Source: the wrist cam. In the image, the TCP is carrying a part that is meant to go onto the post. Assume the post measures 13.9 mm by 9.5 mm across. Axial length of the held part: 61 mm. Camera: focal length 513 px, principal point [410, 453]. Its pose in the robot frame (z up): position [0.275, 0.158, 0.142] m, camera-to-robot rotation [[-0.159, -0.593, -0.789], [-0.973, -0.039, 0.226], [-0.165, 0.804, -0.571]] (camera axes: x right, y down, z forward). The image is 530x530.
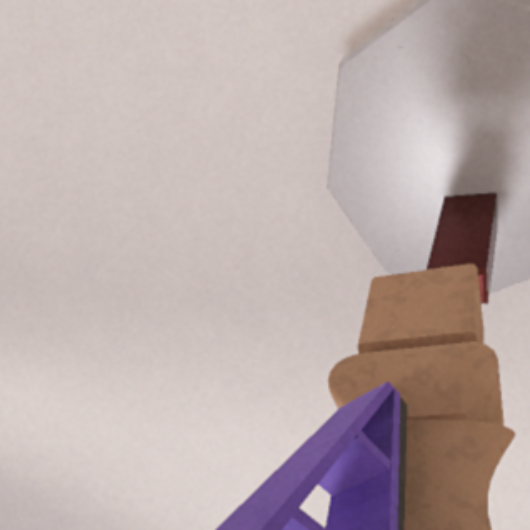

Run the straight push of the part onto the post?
Not yet. Swing the part's tail end 5 degrees left, pivoting on its leading end. Twist it 3 degrees clockwise, as seen from its tail end. Move the part 5 mm right and 6 mm farther from the camera. Then guide it straight on.

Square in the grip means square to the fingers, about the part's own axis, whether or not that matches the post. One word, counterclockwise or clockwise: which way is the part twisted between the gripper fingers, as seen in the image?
clockwise

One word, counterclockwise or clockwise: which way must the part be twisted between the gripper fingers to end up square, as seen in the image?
counterclockwise

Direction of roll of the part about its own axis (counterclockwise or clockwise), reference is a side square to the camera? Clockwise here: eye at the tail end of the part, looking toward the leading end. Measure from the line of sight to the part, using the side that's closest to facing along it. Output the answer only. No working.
counterclockwise

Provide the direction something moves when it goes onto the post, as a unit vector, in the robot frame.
[0.00, 0.00, -1.00]

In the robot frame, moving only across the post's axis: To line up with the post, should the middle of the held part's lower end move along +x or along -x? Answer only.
-x

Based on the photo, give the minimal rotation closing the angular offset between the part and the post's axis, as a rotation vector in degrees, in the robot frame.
[-5, 0, 0]

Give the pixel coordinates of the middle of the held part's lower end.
[429, 305]

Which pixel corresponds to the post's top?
[457, 290]

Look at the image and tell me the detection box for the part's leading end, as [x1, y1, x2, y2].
[369, 262, 484, 341]

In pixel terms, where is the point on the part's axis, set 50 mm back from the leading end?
[409, 515]

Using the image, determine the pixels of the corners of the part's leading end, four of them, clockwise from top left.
[369, 276], [476, 262], [484, 331], [389, 341]

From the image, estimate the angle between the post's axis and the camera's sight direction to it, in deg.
37 degrees

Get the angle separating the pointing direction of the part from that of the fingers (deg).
10 degrees

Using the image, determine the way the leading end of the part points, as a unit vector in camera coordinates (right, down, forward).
[0.08, -0.80, 0.60]

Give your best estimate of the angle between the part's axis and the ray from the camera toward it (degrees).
37 degrees

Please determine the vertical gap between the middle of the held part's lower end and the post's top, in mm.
14 mm

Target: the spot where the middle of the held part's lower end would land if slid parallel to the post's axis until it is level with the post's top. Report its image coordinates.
[438, 264]

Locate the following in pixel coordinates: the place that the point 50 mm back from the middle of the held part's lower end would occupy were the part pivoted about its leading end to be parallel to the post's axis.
[382, 516]
